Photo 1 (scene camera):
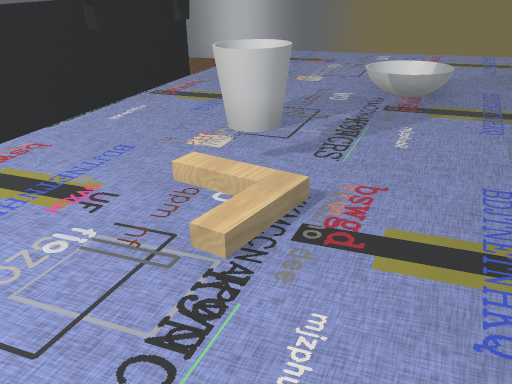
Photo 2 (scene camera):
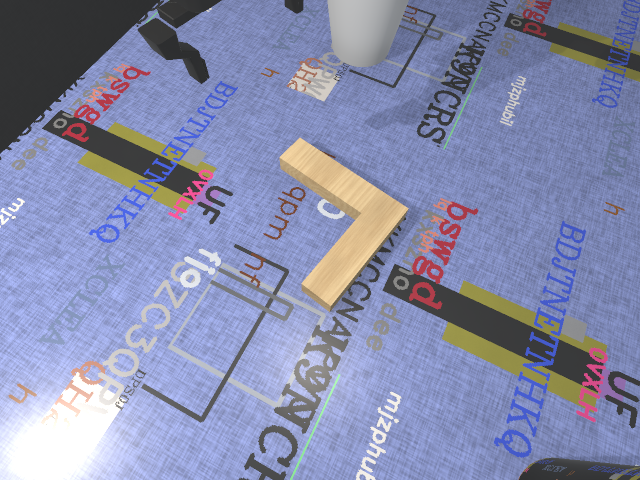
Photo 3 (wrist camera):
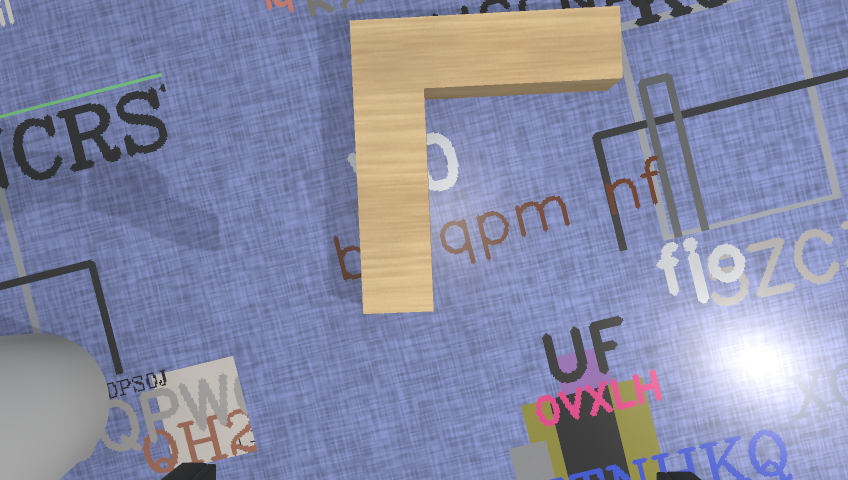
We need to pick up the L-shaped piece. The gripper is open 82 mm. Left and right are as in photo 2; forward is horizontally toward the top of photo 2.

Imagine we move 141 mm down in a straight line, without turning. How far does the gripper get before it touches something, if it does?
About 133 mm
